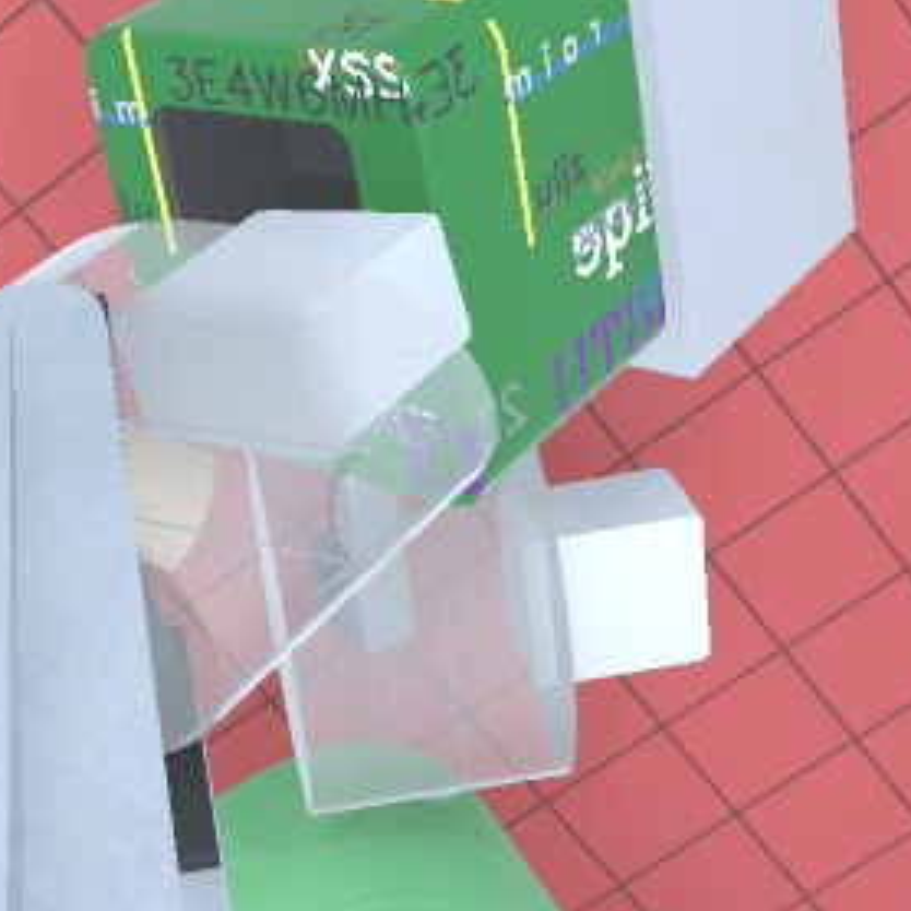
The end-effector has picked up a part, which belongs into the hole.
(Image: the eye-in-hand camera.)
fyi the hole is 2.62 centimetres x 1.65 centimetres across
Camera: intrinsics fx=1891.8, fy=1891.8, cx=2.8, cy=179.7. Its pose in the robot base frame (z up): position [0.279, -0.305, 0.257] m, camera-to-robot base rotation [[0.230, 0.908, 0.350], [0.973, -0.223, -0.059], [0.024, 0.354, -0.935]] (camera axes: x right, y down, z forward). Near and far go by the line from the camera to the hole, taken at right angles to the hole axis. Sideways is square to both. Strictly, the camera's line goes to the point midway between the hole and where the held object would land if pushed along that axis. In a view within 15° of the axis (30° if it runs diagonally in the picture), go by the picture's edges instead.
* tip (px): (364, 268)
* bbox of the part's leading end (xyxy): [264, 210, 472, 331]
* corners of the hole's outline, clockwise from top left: (153, 110), (340, 133), (367, 277), (182, 242)
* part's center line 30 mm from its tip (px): (170, 420)
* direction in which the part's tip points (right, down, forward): [0.70, -0.43, 0.57]
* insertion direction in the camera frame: [0.71, -0.40, 0.58]
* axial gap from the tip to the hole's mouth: 7 mm
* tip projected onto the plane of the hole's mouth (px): (405, 239)
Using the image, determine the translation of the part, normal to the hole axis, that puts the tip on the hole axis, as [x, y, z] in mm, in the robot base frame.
[-2.9, -12.7, -14.1]
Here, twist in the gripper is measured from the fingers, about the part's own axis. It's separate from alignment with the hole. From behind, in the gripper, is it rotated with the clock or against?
against
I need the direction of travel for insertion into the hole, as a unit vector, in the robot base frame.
[0.00, 0.74, -0.67]
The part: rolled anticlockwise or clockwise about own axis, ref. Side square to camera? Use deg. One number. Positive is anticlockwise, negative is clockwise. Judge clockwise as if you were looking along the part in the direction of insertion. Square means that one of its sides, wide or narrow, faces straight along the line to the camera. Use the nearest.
-30
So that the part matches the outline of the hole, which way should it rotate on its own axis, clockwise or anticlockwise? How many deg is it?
clockwise, 7°
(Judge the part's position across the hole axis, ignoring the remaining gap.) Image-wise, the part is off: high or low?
Low
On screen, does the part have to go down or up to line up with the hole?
Up
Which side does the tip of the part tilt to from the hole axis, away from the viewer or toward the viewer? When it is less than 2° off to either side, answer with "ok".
ok
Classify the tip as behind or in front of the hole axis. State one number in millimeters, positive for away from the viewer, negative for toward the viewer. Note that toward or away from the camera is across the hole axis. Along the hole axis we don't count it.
-14
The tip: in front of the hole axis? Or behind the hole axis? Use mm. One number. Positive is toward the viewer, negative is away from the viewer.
14
